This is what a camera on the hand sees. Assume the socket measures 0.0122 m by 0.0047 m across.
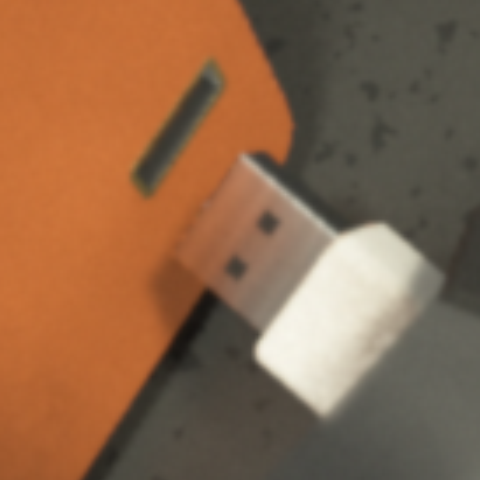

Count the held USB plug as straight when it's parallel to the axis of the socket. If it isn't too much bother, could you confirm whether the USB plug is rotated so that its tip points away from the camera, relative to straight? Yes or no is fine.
No
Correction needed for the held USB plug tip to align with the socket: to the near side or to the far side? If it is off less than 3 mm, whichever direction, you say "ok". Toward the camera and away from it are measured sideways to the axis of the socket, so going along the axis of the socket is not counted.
ok
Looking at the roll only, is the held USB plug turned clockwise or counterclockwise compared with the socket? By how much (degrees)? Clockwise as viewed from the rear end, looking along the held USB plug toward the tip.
counterclockwise, 33°
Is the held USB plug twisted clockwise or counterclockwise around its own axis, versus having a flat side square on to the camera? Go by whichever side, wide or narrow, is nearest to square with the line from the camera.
counterclockwise
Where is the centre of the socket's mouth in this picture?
[179, 128]
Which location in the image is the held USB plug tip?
[216, 201]
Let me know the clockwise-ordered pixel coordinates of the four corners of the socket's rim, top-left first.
[208, 63], [221, 86], [150, 192], [133, 172]
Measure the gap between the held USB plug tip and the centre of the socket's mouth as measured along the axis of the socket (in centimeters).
0.69 cm
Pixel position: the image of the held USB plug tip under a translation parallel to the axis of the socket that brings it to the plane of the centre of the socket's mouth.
[152, 168]
